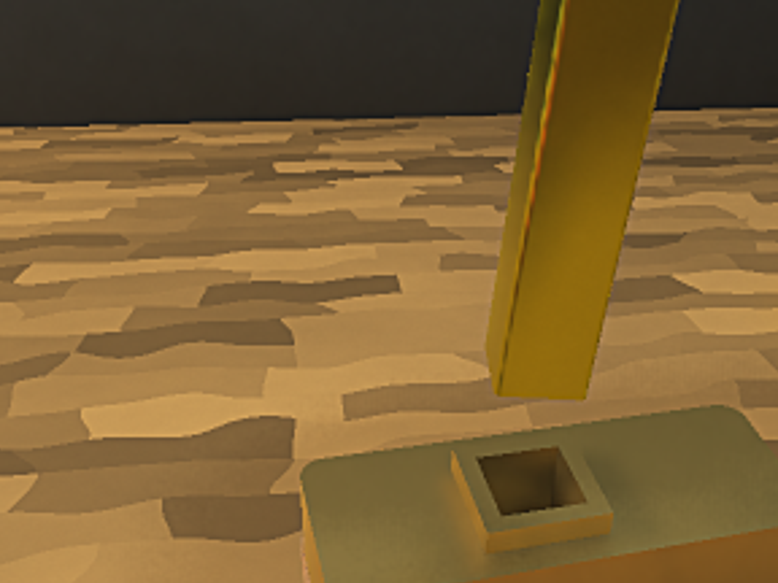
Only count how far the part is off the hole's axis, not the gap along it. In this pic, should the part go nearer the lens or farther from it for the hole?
Nearer
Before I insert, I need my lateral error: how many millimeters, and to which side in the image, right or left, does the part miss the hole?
1.9 mm, left
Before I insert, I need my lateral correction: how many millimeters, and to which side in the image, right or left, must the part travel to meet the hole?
1.9 mm, right
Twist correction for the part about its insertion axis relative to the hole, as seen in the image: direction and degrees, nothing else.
counterclockwise 10°
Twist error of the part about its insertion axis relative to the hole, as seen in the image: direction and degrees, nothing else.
clockwise 10°
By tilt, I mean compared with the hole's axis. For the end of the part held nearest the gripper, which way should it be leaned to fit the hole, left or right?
left
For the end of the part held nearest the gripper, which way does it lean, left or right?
right
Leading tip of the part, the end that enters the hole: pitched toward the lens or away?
Toward the lens
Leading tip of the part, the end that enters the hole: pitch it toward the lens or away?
Away
